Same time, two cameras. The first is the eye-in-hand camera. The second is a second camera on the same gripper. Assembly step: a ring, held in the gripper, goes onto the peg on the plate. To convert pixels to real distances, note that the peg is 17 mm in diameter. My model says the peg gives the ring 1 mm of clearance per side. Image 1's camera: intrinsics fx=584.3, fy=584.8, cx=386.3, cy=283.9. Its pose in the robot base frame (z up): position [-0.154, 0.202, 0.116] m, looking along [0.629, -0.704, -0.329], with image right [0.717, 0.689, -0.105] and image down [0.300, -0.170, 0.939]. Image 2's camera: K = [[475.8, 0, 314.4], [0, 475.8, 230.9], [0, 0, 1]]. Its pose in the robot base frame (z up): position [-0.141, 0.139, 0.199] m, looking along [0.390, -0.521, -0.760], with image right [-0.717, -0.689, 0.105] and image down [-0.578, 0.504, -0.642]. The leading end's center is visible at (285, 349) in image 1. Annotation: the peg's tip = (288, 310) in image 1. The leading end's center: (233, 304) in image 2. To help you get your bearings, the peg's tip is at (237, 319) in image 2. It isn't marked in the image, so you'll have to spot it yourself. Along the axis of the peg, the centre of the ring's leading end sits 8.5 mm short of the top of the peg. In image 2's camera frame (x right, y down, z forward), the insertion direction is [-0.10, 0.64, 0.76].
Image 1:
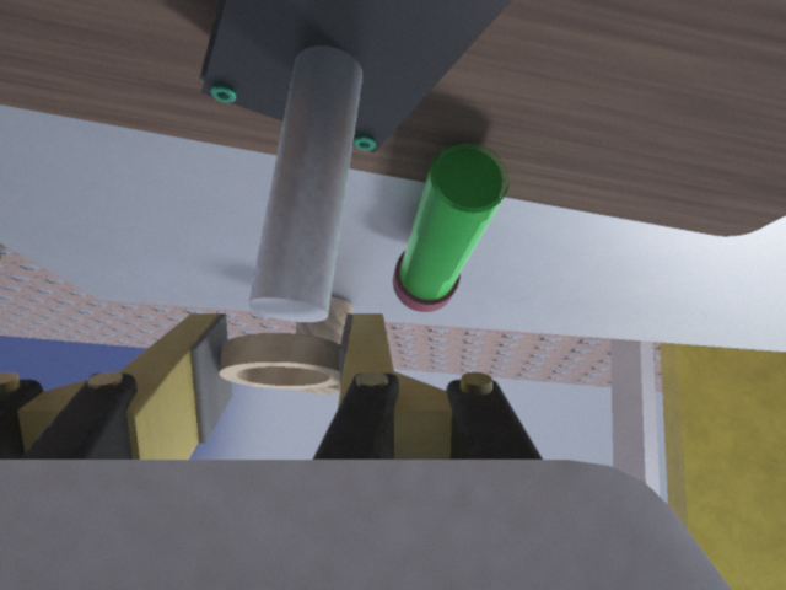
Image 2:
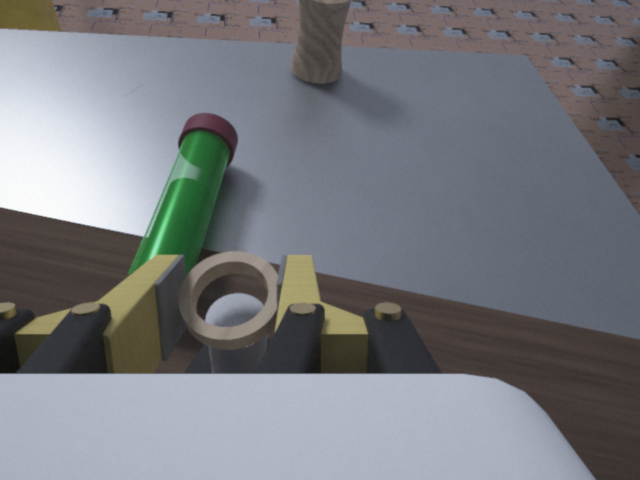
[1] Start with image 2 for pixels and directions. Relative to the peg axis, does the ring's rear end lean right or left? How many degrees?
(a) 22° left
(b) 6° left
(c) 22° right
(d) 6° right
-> b
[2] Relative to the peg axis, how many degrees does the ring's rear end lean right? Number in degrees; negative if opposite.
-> -6
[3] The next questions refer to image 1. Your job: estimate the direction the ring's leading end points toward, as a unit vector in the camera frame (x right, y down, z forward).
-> [0.00, -0.93, 0.36]
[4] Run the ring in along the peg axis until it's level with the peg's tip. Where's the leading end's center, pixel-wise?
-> (291, 310)
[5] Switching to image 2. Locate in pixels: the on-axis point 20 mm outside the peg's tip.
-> (235, 278)
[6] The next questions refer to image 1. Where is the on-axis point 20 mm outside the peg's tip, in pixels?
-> (272, 404)
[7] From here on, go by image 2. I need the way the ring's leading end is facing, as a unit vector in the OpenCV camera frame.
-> [0.00, 0.62, 0.78]
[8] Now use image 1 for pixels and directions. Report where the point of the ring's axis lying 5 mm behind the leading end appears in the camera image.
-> (283, 373)
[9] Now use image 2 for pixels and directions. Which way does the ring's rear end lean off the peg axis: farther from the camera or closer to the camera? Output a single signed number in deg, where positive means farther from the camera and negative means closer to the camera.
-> -1
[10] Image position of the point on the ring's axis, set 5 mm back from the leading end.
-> (230, 294)
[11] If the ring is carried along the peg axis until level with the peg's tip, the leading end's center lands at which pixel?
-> (234, 320)
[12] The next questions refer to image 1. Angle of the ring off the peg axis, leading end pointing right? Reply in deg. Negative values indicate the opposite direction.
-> -6
